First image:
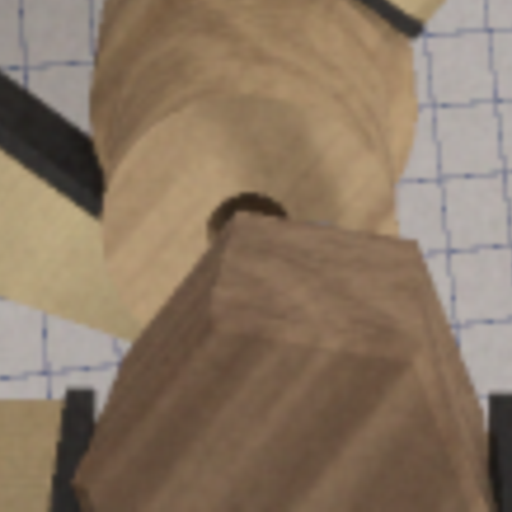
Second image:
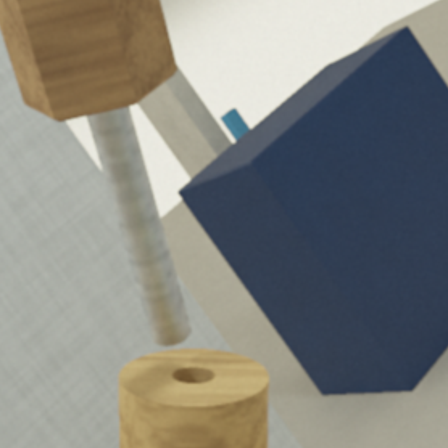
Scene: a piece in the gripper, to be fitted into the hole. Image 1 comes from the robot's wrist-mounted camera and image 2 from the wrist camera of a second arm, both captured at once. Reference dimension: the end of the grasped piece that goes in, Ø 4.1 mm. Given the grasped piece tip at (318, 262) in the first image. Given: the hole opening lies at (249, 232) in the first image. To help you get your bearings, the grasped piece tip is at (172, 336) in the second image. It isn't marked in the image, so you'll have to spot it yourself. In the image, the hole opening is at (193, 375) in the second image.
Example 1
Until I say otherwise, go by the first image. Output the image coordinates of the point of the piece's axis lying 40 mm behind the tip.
(294, 462)

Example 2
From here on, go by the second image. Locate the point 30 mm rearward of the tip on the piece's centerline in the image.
(93, 60)

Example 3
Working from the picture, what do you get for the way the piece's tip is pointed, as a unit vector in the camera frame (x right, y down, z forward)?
[0.23, 0.90, 0.37]

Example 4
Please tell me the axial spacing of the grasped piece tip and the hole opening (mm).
3 mm

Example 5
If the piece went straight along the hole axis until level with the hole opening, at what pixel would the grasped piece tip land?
(172, 365)

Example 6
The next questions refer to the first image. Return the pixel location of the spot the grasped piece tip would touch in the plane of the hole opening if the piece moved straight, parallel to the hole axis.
(317, 231)

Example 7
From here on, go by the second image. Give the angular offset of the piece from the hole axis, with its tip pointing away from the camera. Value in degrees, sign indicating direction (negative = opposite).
13

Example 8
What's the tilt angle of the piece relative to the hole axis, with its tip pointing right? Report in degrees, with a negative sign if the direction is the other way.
14

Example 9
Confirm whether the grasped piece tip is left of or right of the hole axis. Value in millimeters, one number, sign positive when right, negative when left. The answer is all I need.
-2

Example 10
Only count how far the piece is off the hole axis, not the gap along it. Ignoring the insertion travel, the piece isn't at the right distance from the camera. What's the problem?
It's too far from the camera.

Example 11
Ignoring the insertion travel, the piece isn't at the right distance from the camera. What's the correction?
Bring it closer to the camera.

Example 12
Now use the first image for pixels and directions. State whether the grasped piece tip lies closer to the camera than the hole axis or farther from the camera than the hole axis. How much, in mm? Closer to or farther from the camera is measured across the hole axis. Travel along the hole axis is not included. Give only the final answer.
0 mm
